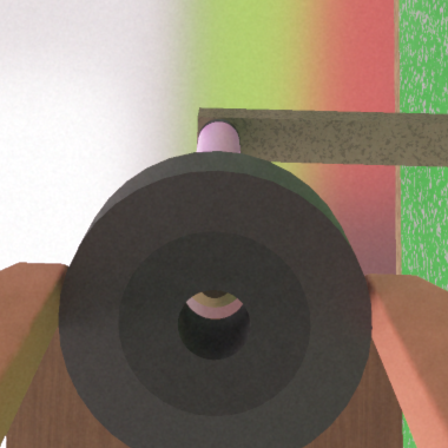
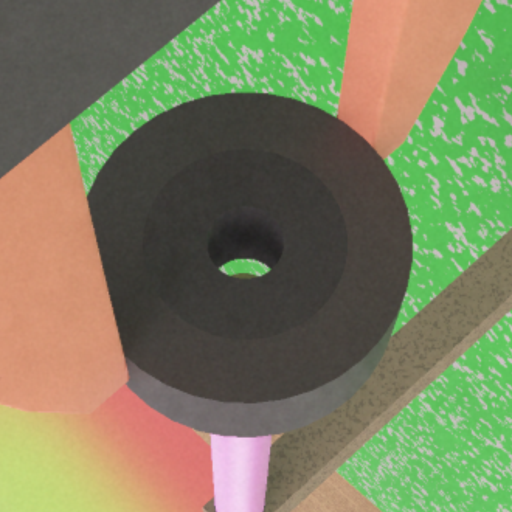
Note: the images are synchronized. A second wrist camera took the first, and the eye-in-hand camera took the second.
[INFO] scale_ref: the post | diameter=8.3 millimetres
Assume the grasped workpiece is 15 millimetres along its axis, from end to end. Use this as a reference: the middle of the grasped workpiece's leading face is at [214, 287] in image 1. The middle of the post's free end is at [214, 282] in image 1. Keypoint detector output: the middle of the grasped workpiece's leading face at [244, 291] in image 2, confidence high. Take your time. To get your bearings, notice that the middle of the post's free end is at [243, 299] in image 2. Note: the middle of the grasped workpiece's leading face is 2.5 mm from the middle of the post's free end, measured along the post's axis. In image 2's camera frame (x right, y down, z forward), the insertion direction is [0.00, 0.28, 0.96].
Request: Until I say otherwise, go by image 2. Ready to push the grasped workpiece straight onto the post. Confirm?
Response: Yes. It's lined up and straight, so slide it straight on.
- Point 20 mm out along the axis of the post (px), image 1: [213, 331]
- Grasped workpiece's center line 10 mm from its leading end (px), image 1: [214, 311]
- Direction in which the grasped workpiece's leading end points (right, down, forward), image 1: [0.05, -0.16, 0.99]
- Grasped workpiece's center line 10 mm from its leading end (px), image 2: [244, 260]
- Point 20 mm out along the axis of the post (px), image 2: [245, 234]
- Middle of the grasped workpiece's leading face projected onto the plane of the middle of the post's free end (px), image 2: [244, 298]
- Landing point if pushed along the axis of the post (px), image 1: [215, 282]
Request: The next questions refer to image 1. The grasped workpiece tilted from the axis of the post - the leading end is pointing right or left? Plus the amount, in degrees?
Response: 0.1 degrees left
